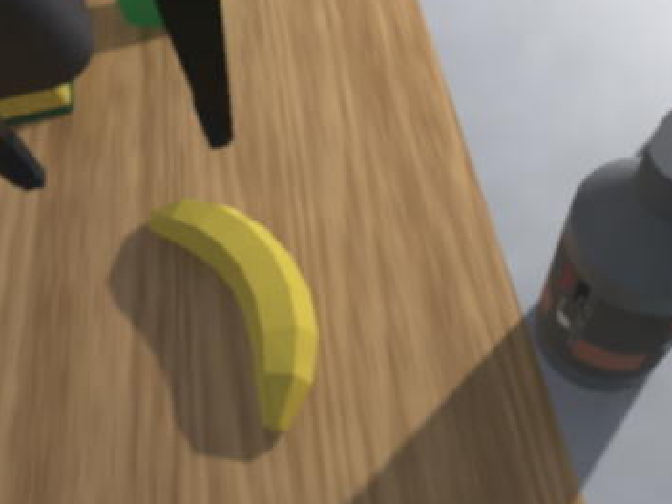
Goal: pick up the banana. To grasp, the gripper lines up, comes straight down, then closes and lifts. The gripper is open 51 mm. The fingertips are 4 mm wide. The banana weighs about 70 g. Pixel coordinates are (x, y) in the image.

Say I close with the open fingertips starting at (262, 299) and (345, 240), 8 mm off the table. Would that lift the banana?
No.
